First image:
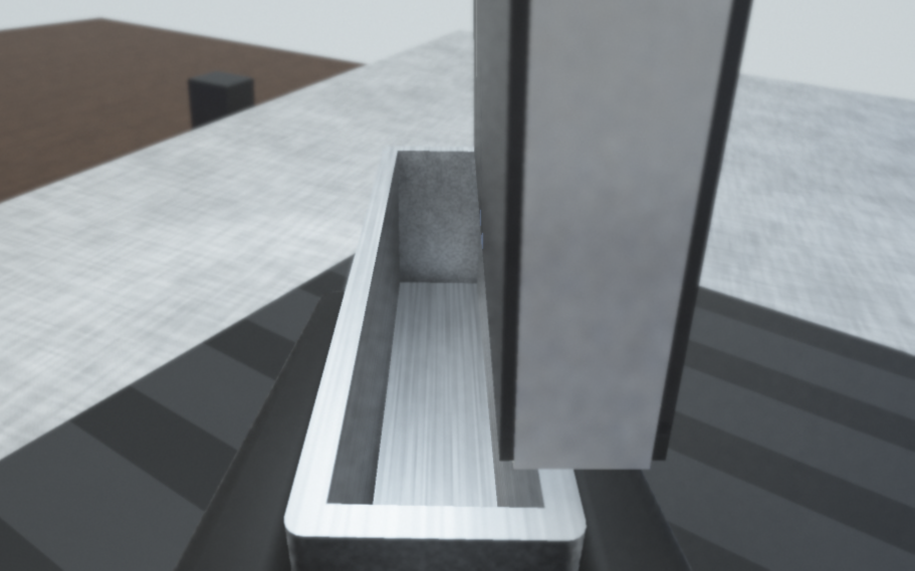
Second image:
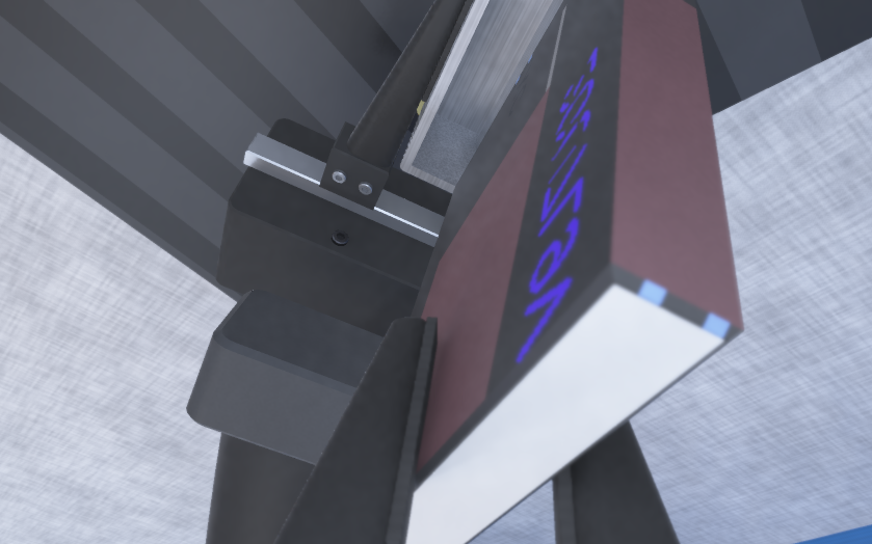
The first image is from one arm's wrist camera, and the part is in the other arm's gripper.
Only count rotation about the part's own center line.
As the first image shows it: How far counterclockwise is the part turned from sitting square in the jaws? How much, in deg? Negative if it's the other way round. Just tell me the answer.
-25

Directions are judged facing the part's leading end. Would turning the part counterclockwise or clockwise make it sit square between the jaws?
Clockwise

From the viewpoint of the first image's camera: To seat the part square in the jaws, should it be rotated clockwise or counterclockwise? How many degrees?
25 deg counterclockwise

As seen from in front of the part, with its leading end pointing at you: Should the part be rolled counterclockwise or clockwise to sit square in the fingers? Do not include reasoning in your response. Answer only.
Clockwise
